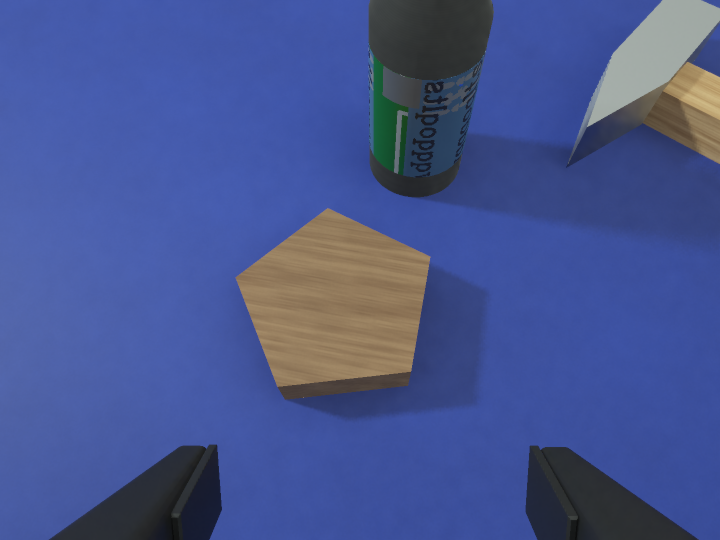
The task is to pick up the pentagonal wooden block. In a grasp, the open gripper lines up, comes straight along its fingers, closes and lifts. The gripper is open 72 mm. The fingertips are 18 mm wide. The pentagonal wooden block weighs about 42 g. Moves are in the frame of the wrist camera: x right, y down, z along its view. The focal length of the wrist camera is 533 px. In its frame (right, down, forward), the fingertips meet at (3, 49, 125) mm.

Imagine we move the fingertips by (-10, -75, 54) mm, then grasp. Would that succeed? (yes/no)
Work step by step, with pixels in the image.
Open fingertips: (231, 192) and (445, 190)
Their height above the table: 55 mm
Way in: clear.
Between the pads: nothing. They close 48 mm to the side of it.
Answer: no

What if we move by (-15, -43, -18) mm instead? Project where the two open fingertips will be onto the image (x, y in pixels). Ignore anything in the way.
(123, 296) and (478, 295)

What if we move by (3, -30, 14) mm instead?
(247, 340) and (522, 339)
